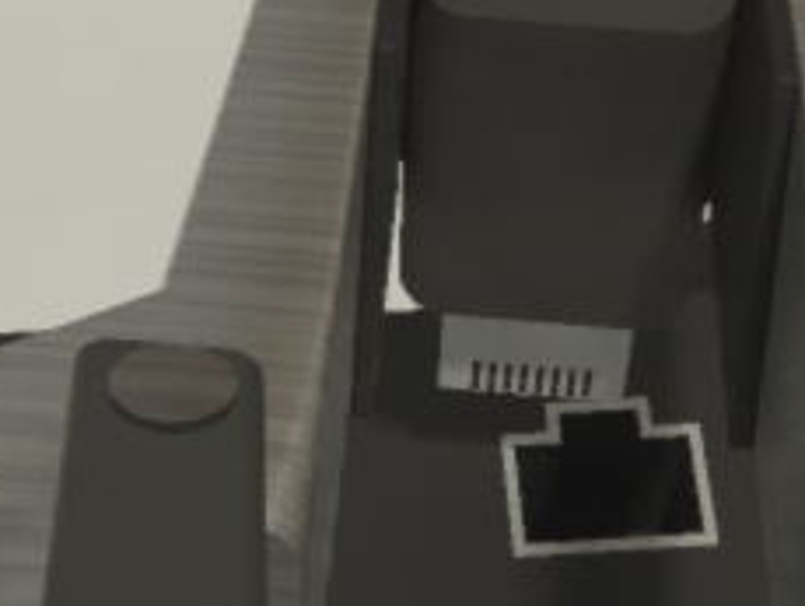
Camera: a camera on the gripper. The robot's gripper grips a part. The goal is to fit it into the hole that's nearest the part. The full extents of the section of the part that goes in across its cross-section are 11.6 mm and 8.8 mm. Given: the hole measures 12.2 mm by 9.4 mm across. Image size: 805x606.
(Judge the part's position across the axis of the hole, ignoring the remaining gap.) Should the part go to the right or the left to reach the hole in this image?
The right

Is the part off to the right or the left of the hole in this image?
The left

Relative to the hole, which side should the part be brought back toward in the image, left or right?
Right

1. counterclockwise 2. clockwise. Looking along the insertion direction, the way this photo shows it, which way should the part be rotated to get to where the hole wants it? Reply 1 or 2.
1

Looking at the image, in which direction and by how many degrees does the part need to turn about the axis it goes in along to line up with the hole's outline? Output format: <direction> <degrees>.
counterclockwise 9

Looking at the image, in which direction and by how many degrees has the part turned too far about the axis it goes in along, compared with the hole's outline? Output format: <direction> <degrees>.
clockwise 9

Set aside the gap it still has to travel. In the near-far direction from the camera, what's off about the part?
It's too far from the camera.
